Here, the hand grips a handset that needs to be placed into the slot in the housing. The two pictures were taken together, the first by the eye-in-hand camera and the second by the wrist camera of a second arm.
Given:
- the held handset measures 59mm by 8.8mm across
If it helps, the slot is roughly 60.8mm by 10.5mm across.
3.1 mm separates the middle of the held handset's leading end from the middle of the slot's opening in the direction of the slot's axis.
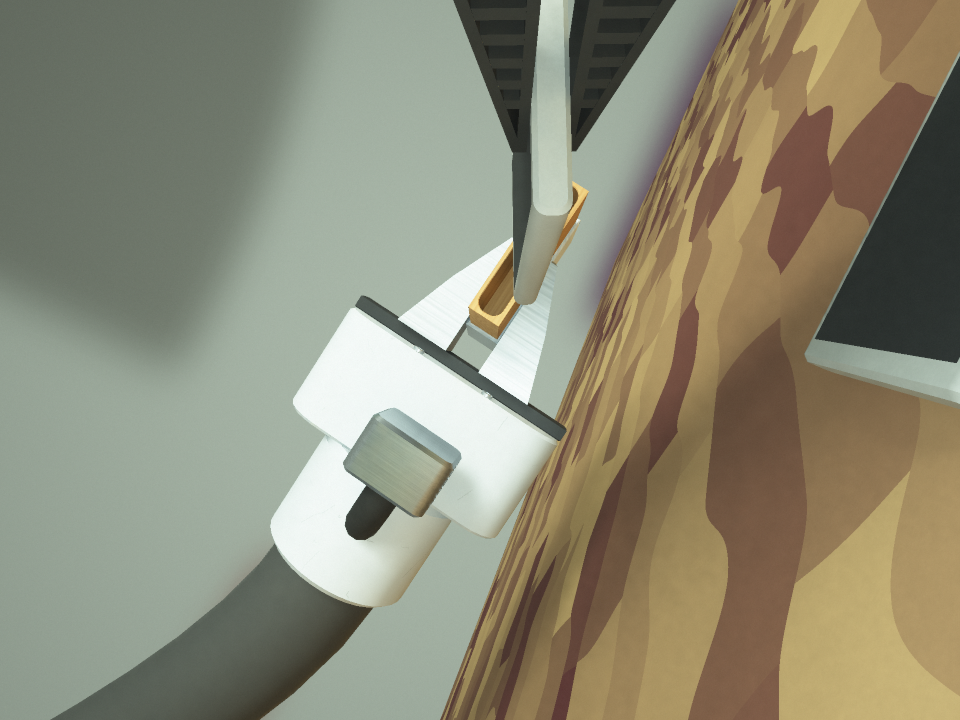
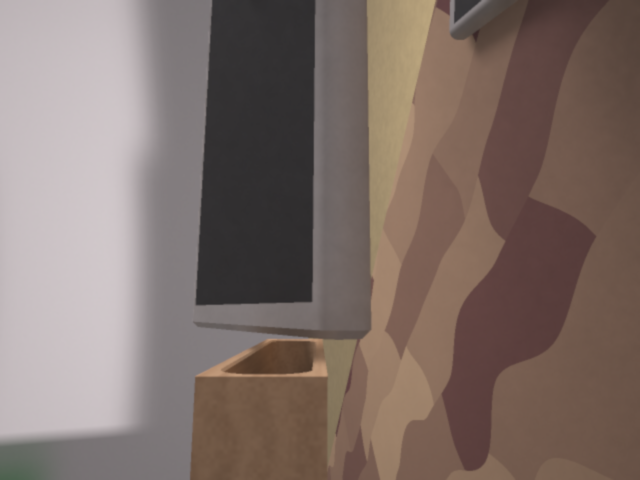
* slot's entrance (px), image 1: (529,248)
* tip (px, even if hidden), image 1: (523,229)
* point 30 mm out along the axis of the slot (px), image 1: (535,221)
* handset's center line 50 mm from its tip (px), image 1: (534,175)
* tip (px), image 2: (259,331)
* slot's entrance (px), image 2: (285,350)
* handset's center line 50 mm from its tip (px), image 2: (266,88)
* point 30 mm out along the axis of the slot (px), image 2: (287,189)
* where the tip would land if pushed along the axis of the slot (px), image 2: (258,348)
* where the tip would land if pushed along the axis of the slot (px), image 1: (523,232)

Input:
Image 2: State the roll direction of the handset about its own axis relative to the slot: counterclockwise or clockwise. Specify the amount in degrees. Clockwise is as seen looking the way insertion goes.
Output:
counterclockwise, 34°

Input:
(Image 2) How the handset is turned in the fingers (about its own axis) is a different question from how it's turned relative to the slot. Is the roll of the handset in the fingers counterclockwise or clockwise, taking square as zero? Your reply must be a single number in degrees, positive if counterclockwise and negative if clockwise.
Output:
0

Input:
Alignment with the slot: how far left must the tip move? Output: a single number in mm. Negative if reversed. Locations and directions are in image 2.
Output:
-5

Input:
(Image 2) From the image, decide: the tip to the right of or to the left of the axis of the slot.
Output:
left

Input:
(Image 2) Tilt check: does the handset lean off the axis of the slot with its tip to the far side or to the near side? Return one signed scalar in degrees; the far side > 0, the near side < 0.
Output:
0

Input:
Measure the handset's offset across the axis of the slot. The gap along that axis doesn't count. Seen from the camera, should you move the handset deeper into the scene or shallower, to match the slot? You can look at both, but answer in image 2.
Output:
Shallower

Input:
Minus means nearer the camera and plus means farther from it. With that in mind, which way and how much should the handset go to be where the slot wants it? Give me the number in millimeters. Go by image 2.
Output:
-5 mm

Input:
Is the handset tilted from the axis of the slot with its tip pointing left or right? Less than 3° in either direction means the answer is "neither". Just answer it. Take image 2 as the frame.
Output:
neither

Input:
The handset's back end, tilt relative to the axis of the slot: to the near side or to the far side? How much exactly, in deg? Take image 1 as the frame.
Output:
0°
